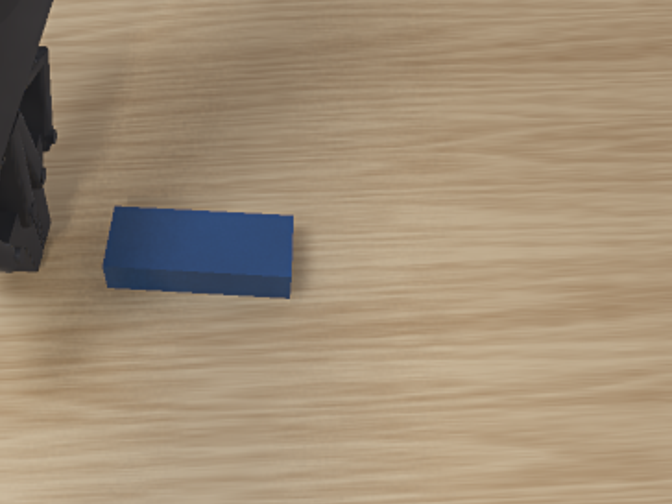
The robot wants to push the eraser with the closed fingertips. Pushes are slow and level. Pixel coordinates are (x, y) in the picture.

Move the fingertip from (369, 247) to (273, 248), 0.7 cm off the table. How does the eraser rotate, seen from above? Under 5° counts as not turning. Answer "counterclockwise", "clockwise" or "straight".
straight

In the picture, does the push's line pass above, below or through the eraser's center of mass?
Through it

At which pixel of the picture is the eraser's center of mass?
(200, 251)
